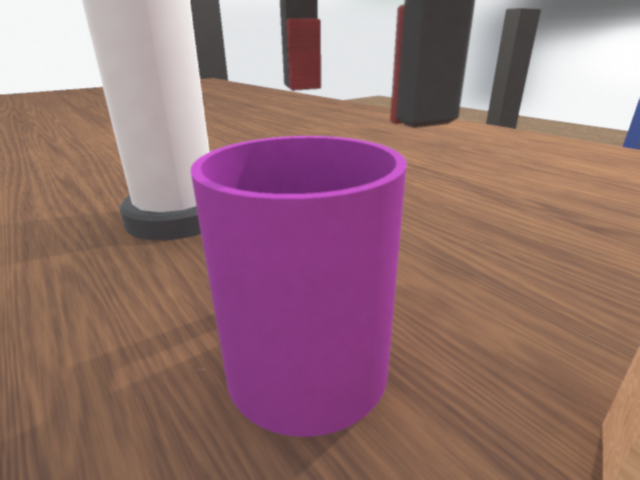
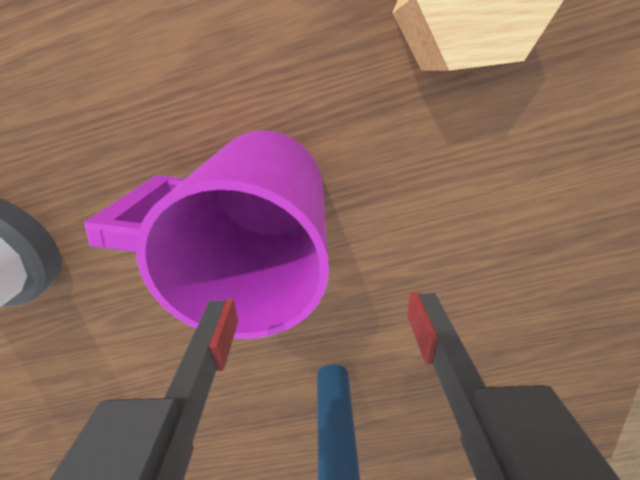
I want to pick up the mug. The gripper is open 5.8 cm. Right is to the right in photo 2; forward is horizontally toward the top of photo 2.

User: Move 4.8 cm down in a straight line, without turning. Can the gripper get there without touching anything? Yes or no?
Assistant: Yes
